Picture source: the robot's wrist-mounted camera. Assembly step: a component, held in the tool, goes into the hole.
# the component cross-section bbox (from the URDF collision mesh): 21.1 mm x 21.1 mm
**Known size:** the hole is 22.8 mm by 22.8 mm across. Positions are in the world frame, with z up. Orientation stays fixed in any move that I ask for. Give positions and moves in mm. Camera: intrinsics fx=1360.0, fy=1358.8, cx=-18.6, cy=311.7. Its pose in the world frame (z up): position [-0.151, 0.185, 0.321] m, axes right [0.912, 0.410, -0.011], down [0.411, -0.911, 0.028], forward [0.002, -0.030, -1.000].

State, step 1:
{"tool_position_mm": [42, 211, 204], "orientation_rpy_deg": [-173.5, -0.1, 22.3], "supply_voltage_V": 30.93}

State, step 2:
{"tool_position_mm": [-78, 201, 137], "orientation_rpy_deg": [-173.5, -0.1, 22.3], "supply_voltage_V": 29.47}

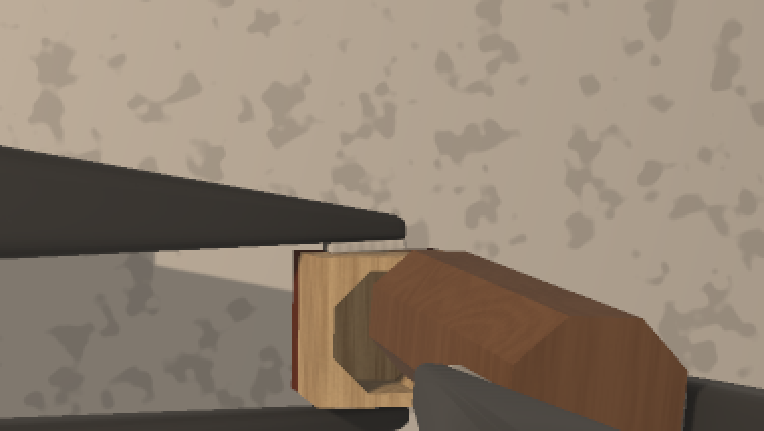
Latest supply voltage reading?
29.47 V

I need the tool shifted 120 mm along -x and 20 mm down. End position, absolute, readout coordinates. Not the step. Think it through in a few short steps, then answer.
Now at [-78, 201, 137]
Move by [-120, 0, -20]
x: -78 - 120 = -198
y: 201 + 0 = 201
z: 137 - 20 = 117
Final answer: [-198, 201, 117]

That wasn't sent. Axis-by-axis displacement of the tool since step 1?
[-120, -10, -67]

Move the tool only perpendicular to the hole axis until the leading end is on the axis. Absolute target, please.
[-75, 196, 137]
